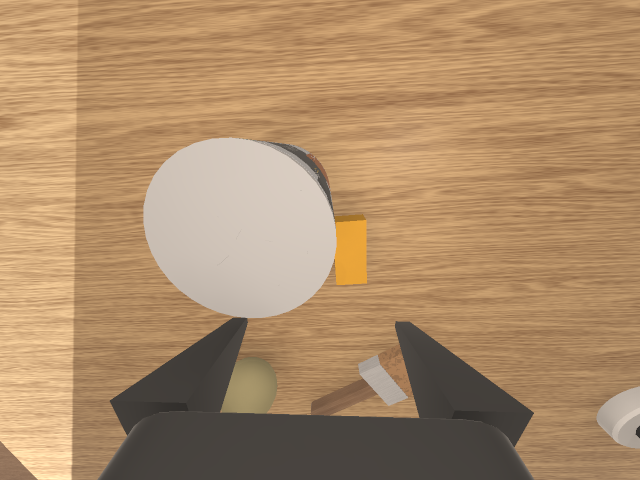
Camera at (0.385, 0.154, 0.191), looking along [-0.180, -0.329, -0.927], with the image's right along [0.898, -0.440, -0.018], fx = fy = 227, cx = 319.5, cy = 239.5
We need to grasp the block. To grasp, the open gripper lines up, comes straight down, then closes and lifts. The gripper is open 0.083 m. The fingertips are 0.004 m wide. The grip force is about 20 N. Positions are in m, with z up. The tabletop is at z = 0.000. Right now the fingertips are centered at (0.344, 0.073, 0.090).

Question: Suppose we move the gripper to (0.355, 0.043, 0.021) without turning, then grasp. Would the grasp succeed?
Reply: No
